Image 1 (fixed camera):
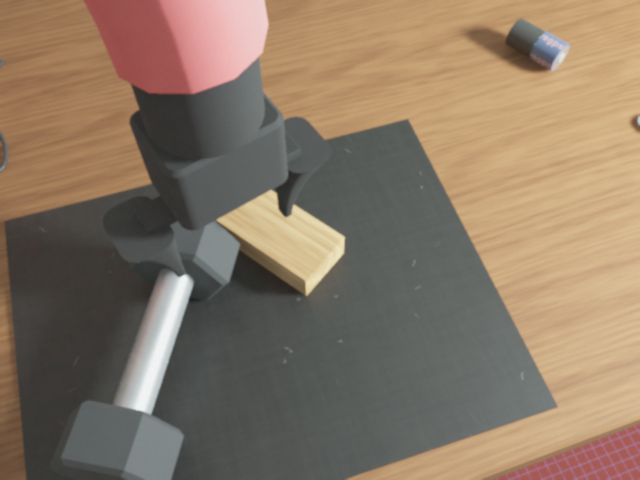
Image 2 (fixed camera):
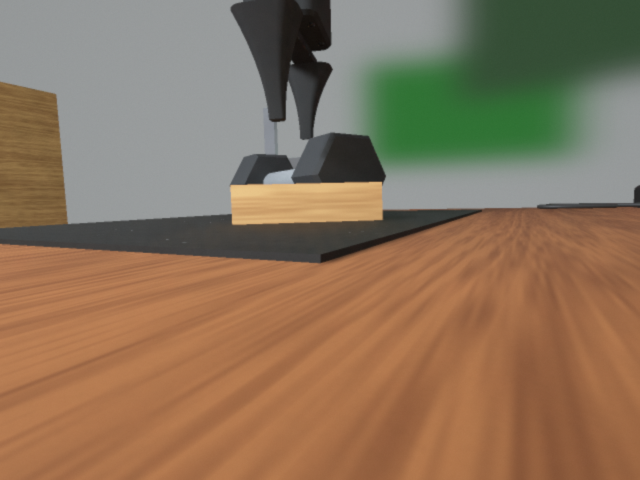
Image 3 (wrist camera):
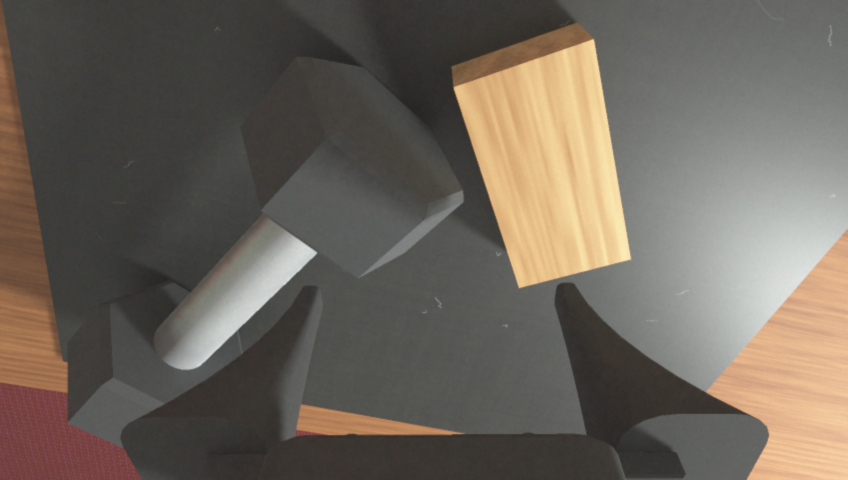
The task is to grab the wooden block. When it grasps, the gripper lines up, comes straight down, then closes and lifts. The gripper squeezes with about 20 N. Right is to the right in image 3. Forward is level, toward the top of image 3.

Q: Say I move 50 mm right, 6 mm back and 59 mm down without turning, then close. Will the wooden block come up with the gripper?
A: Yes.

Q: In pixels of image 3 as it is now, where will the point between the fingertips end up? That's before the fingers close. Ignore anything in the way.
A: (558, 215)
